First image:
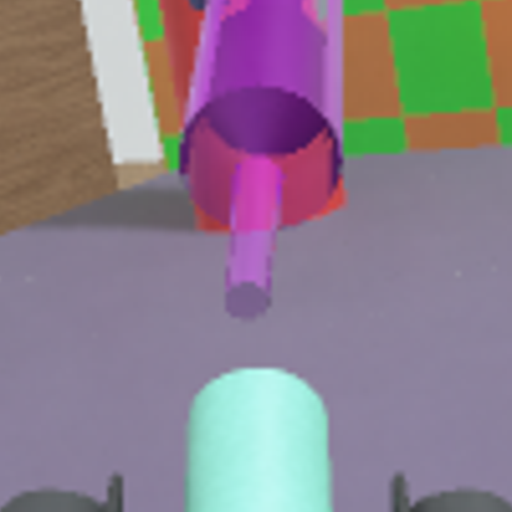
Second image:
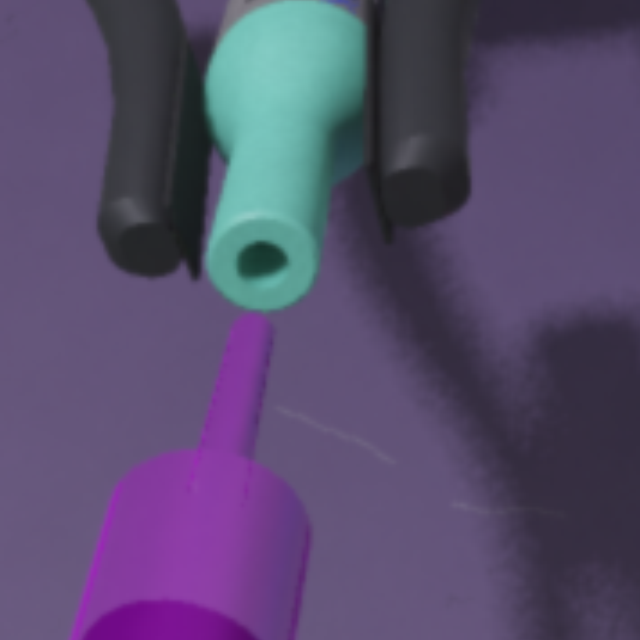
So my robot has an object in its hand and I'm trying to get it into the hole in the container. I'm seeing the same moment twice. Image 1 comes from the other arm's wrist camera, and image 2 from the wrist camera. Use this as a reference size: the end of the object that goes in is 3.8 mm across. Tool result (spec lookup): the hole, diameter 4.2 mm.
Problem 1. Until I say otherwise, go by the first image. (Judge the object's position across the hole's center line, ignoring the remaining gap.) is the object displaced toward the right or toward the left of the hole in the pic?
toward the left
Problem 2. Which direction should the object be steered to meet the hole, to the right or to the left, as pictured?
It should be steered to the right.
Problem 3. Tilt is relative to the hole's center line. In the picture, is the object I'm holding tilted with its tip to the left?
Yes
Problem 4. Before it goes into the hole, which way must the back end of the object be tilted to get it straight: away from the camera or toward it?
The back end must be tilted 4° toward the camera.
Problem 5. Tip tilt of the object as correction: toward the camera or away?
As correction, the tip should be tilted 4° away from the camera.
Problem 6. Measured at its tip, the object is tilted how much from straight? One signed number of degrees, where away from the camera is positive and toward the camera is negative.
-4°
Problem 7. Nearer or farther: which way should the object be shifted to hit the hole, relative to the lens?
Farther
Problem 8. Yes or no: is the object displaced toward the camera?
Yes
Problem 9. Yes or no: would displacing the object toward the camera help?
No
